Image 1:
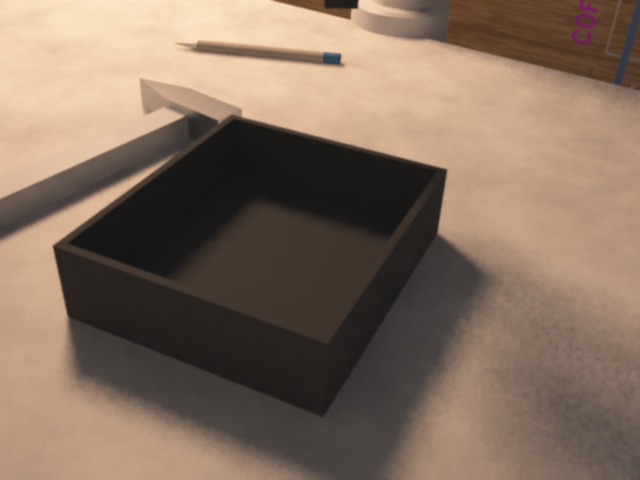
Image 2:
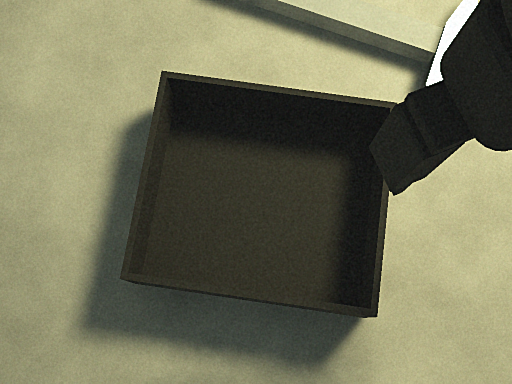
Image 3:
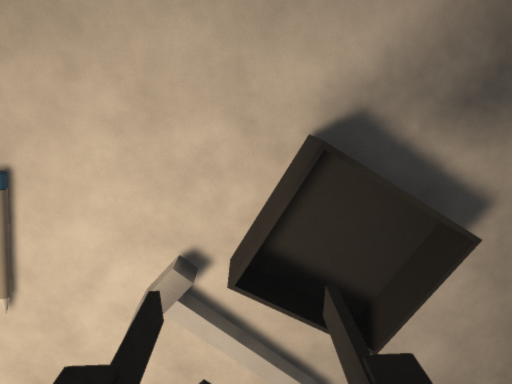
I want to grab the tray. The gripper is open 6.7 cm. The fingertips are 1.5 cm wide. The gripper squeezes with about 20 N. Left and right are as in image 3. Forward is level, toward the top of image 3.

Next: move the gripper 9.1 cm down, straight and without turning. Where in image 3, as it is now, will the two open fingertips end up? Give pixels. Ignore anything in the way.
(199, 217) and (289, 215)

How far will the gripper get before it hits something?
All the way
